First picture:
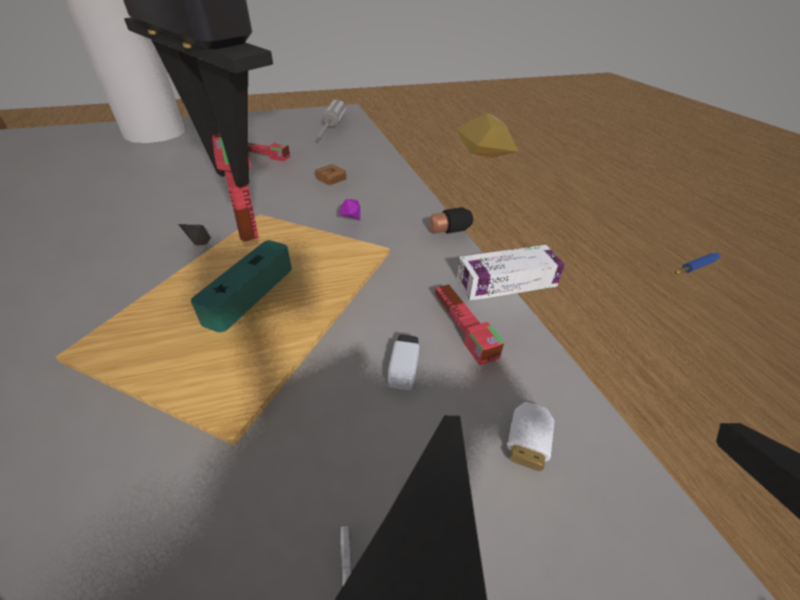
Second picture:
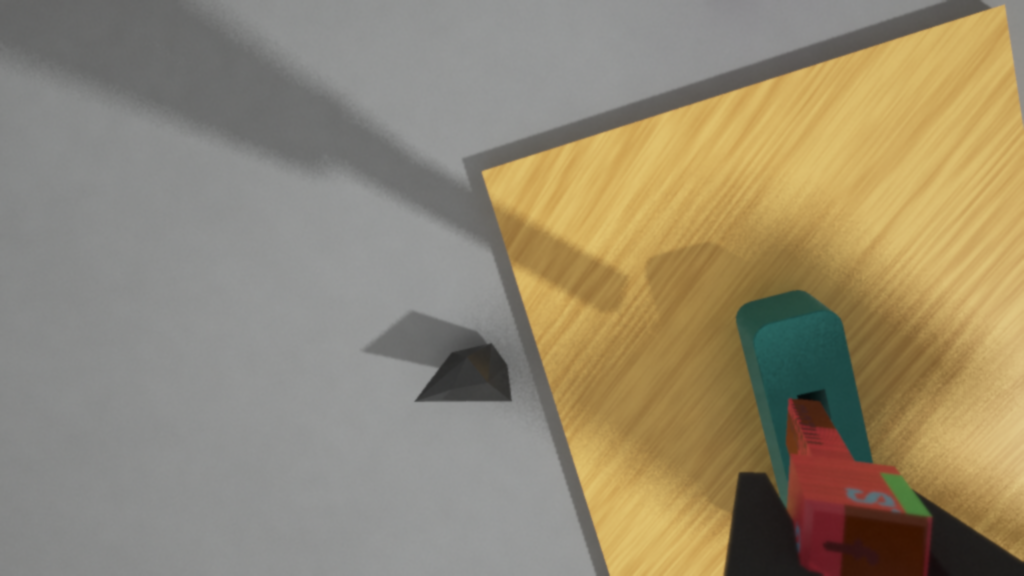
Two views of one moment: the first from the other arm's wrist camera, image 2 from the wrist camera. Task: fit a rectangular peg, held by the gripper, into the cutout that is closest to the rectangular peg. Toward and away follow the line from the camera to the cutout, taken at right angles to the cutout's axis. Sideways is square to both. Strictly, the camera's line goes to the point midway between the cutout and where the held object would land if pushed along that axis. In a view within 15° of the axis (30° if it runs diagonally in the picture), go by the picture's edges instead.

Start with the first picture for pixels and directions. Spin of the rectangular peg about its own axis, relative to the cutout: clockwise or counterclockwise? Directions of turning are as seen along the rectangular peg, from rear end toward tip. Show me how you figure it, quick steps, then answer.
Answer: Across its tip, its midline runs from [242, 240] to [256, 236]
Matched to the cutout, that would run from [244, 241] to [254, 236]
So it's rolled about 17° clockwise
Answer: clockwise

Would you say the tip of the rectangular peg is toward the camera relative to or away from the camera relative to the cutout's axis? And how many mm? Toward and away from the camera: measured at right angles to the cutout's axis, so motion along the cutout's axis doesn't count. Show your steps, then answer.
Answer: The first picture: tip at [249, 238], cutout at [256, 260]
The second picture: tip at [802, 422], cutout at [815, 411]
Let g be the gap along the axis, d the offset away from the first picture's camera, and s the offset to the right in the first picture
s ≈ -0.6 mm
In the first picture it looks 15.1 mm out along the axis: 0.83 g + 0.55 d = 15.1
In the second picture it looks 0.5 mm out along the axis: 0.49 g - 0.79 d - 0.36 s = 0.5
Solving: g = 13.1 mm, d = 7.7 mm
Answer: away, 7.7 mm

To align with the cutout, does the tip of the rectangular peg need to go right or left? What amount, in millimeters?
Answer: right, 0.6 mm

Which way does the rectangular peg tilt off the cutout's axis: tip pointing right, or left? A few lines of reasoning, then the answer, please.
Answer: Tip at [249, 238]
30 mm back along its center line: [240, 195]
If it were straight, that would be at [238, 198]
The difference has a component of 2.4 px right
At about 1.62 px/mm, that's 2.4 / 1.62 = 1.5 mm
Its rear end leans asin(1.5 / 30) = 3° that way, so its tip points left
Answer: left

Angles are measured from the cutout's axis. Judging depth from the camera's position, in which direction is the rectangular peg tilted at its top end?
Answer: Away from the camera's position

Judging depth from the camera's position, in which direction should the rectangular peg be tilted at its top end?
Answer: Toward the camera's position

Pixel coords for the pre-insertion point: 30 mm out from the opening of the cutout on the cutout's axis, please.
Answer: [246, 222]

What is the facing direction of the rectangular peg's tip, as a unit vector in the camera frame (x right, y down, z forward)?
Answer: [0.03, 0.88, 0.47]

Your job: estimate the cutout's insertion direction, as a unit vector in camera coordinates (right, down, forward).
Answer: [-0.02, 0.75, 0.66]

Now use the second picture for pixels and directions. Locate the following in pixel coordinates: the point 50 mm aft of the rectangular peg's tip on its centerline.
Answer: [841, 512]

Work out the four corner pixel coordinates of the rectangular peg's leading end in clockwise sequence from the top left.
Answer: [788, 398], [819, 401], [816, 446], [785, 443]

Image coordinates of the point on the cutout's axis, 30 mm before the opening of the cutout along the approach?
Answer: [864, 473]

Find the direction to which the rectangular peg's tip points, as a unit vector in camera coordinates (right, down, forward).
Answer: [0.31, -0.08, 0.95]

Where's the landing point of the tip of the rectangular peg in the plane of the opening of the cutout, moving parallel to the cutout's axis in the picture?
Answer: [786, 399]

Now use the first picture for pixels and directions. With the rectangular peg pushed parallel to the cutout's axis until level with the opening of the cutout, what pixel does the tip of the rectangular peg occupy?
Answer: [253, 254]

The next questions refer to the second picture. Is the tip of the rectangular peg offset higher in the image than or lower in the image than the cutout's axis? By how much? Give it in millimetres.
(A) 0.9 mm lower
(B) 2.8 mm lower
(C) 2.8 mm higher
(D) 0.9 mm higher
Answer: C

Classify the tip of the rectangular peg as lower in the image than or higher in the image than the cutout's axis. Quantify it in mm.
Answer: higher, 2.8 mm
